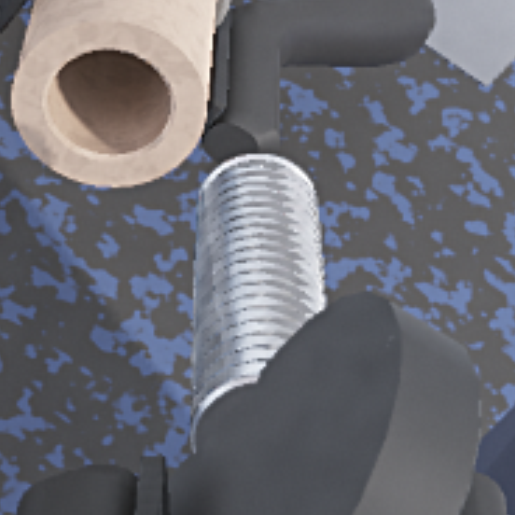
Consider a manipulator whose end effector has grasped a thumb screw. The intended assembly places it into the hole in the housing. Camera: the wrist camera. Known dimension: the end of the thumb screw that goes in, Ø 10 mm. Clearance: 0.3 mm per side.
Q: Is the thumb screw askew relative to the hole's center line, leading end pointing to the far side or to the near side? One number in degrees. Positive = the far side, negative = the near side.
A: 5
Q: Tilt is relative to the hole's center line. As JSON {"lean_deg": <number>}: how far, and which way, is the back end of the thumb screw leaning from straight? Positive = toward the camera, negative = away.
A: {"lean_deg": 5}
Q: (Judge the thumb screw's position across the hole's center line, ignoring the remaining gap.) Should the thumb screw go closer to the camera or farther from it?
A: Closer
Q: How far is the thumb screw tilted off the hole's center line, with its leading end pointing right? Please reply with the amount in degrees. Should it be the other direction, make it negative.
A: -1
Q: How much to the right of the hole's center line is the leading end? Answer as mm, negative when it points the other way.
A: 13
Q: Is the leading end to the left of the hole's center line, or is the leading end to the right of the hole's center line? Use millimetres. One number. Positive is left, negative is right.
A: -13
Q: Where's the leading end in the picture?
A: [257, 204]
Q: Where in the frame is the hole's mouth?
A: [109, 105]
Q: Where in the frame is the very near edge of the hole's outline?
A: [113, 52]
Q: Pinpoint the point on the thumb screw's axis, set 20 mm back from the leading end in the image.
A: [260, 344]
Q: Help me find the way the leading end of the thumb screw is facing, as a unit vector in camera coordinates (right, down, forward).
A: [-0.05, -0.40, 0.92]
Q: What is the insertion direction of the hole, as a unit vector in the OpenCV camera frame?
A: [-0.01, -0.47, 0.88]
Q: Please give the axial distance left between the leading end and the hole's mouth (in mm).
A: 11
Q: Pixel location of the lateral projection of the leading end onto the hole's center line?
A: [96, 179]
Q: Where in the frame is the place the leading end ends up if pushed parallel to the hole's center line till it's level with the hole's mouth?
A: [259, 128]
